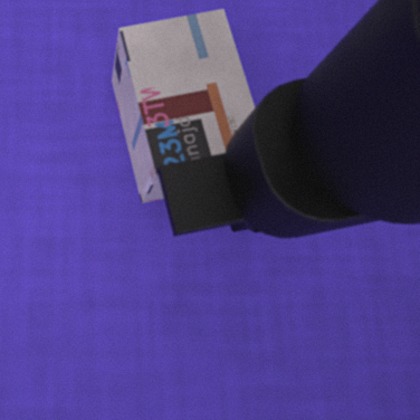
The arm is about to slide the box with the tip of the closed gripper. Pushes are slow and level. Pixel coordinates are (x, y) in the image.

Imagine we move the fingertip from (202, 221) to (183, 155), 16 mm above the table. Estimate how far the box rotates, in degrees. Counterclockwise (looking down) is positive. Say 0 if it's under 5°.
0
